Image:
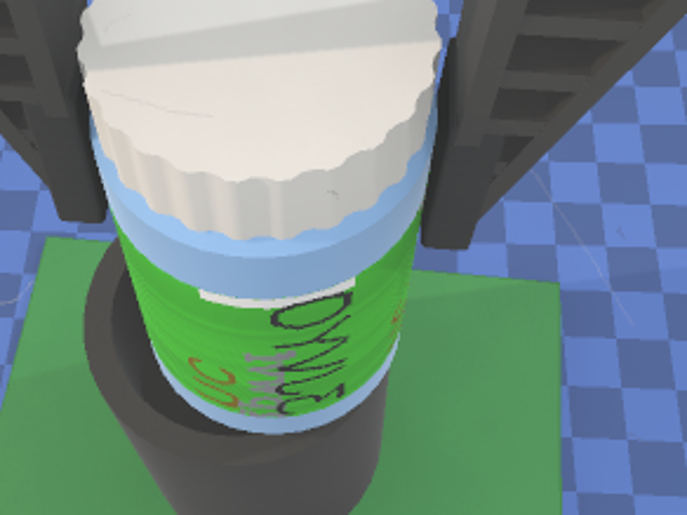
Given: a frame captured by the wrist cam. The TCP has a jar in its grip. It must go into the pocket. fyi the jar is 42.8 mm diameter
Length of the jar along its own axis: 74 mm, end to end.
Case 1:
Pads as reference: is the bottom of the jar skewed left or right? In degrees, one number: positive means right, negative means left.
1.9
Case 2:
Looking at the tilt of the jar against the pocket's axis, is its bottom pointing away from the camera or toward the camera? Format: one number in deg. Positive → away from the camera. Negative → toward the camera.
-2.3
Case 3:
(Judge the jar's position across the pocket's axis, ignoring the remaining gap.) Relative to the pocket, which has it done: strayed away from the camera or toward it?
toward
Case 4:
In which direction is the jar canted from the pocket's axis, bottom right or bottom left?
Left
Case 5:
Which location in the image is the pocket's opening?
(237, 310)
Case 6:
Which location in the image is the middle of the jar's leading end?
(274, 317)
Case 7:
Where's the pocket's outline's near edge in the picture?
(259, 433)
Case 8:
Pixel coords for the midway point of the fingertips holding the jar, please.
(265, 192)
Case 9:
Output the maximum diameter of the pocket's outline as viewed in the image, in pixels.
255 px
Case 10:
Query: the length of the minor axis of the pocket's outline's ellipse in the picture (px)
234 px
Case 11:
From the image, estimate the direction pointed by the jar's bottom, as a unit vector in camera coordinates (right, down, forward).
[0.03, 0.54, 0.84]
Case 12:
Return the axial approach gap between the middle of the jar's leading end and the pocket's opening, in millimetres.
1 mm
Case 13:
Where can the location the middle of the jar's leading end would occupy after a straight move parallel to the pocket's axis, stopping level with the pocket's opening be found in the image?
(275, 319)
